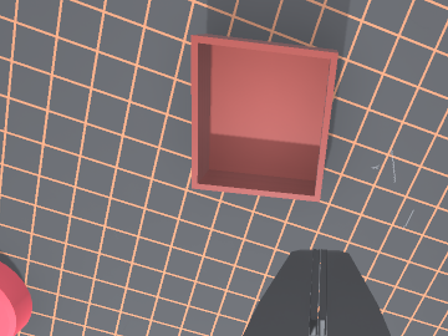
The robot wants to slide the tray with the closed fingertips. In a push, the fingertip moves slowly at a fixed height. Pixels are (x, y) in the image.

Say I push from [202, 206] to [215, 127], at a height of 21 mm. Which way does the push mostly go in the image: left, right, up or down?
up

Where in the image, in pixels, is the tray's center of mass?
[265, 117]

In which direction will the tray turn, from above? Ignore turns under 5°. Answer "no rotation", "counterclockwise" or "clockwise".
clockwise
